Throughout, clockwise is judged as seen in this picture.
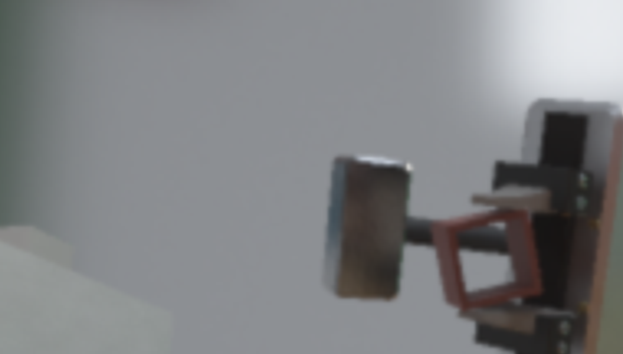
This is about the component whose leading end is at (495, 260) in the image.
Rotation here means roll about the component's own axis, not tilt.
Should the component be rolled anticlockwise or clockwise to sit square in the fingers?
Clockwise
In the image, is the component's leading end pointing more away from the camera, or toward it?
Toward
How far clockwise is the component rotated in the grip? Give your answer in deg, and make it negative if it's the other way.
-17
